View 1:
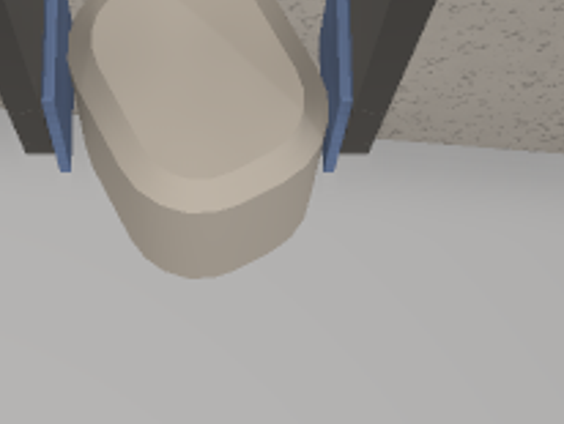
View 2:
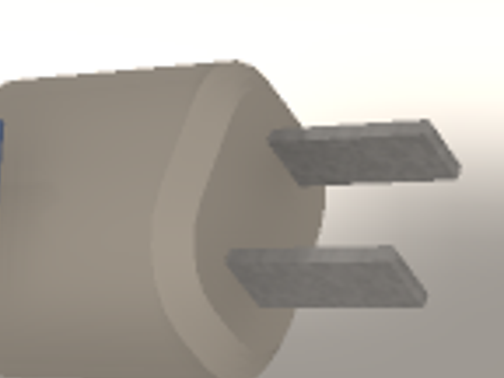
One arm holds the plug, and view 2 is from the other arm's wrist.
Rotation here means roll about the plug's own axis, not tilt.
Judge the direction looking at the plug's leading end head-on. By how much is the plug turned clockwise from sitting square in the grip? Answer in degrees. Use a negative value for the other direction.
27.9

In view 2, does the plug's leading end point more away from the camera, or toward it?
Toward

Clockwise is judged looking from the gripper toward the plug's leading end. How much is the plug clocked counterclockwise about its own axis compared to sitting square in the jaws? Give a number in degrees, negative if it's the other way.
27.9
